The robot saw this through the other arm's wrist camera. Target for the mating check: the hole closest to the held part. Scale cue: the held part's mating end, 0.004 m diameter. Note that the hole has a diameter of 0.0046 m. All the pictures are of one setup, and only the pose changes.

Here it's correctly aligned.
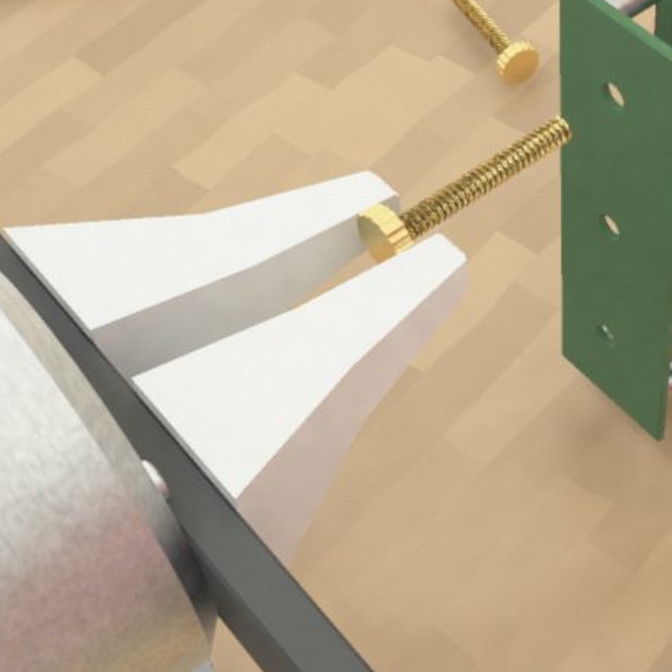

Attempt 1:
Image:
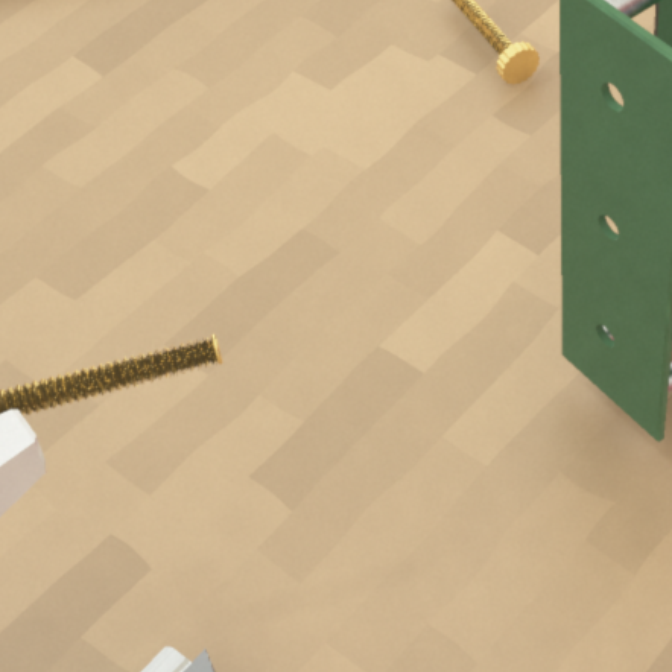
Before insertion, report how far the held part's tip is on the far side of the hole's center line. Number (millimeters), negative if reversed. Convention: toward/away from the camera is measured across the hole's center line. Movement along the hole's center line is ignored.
-0.1

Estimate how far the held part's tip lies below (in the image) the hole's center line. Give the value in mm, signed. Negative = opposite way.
0.2

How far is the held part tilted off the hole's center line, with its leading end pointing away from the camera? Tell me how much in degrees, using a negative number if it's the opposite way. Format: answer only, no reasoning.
-15
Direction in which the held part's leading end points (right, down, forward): [0.95, -0.25, 0.19]

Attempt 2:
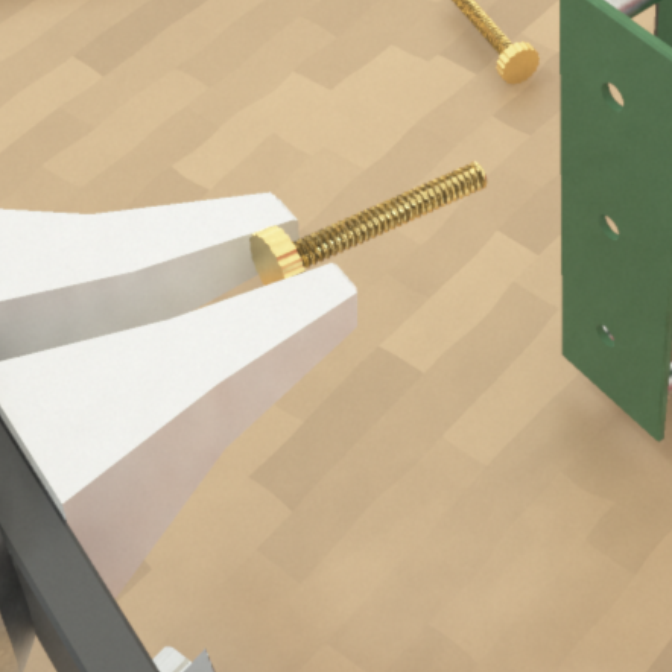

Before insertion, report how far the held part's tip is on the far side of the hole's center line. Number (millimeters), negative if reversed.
-0.8

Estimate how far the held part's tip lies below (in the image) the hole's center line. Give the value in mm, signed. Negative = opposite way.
-0.8

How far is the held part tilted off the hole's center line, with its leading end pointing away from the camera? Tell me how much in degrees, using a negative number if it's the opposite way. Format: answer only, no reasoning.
3
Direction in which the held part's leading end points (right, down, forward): [0.79, -0.39, 0.47]

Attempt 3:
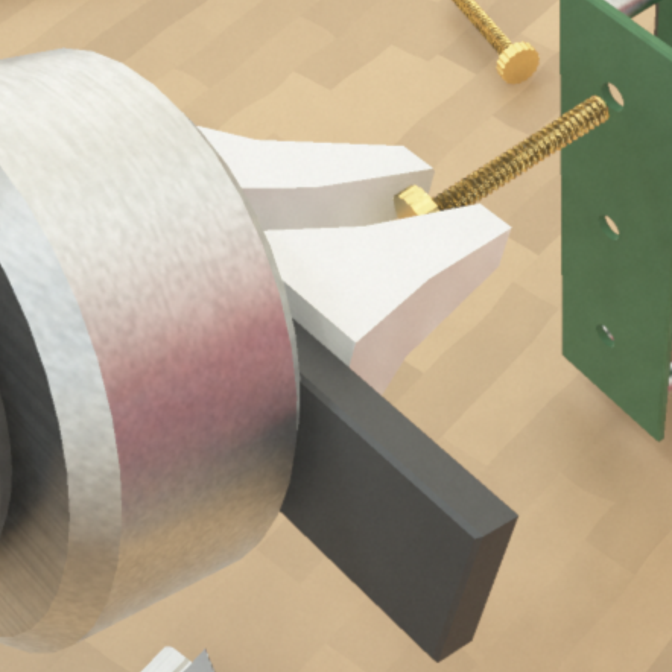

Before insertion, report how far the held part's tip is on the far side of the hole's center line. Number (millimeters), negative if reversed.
-2.5

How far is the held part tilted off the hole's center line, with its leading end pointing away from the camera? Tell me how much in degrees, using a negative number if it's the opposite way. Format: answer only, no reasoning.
-5
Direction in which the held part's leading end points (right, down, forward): [0.78, -0.52, 0.34]

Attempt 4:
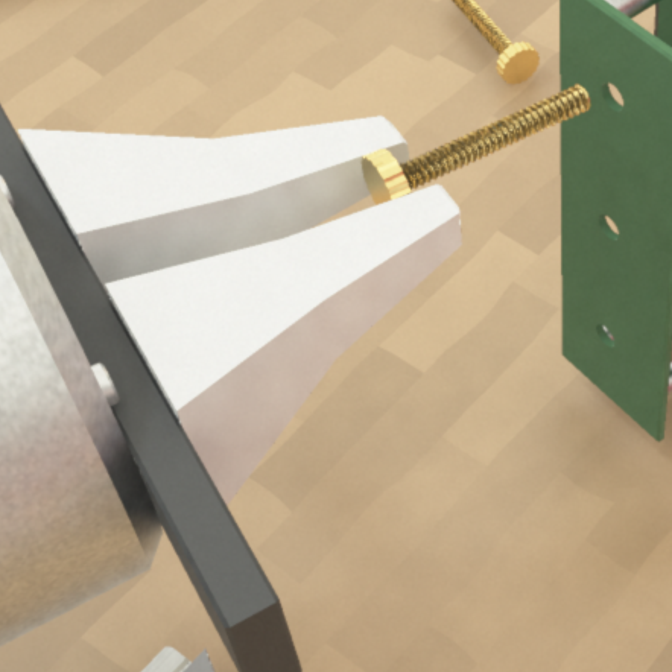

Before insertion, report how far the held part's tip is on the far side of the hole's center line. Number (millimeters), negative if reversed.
-2.7

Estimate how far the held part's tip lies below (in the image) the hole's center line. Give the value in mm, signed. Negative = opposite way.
-2.2

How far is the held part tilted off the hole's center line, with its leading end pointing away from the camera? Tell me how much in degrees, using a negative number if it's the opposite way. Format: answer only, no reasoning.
-6
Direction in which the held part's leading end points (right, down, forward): [0.85, -0.42, 0.33]

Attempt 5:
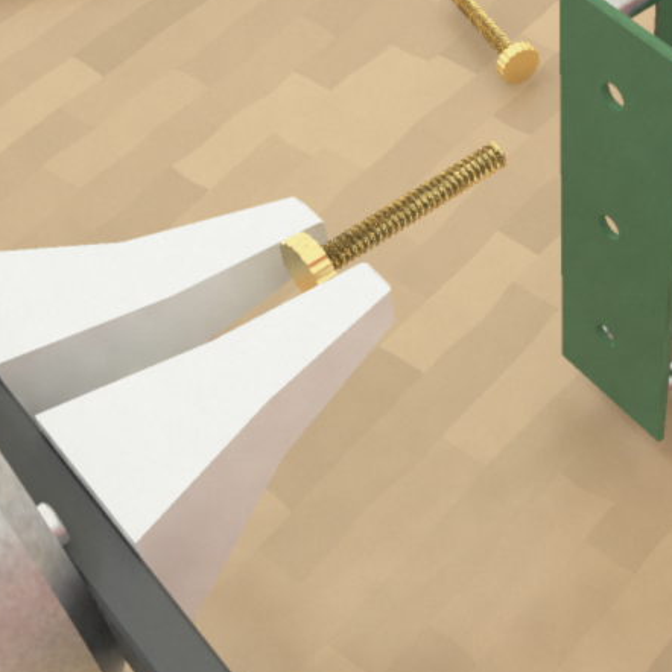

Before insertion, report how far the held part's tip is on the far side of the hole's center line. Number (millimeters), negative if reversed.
-0.8

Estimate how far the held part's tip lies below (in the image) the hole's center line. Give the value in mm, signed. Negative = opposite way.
-1.8

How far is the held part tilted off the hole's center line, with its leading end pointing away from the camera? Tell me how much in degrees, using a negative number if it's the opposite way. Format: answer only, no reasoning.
-1
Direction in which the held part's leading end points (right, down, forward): [0.76, -0.50, 0.41]

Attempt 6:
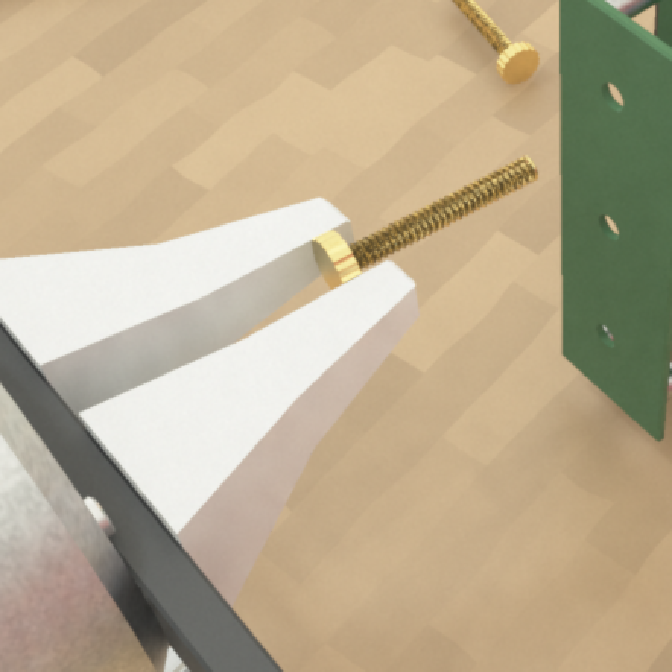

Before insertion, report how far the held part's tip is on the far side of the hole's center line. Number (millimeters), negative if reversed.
2.9

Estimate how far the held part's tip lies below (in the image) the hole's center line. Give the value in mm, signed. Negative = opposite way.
2.2

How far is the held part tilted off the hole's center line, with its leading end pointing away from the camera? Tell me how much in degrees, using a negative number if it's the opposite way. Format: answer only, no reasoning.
-4
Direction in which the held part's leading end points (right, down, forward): [0.83, -0.44, 0.35]

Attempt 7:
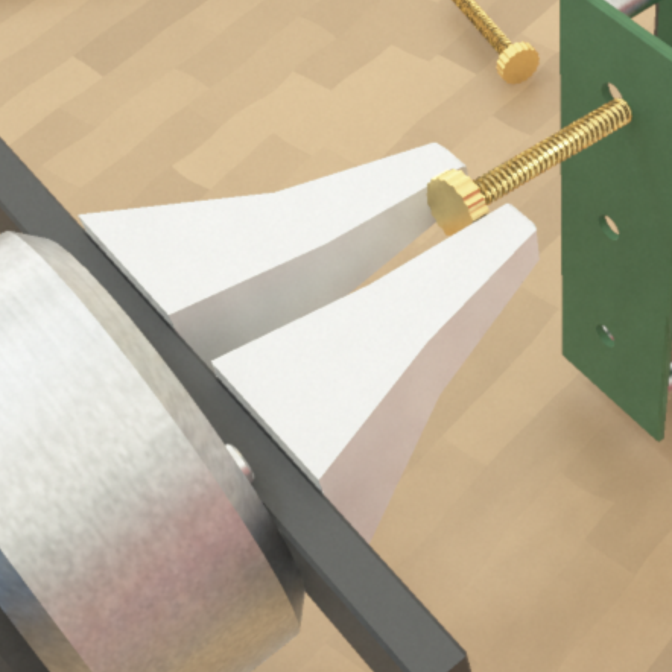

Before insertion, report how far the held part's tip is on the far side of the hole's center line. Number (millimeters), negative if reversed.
-1.7

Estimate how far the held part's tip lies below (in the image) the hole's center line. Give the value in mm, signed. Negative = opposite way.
2.3

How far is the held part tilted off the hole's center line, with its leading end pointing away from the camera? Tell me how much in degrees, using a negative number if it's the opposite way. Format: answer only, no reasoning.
6
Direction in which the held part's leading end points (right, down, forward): [0.73, -0.46, 0.51]
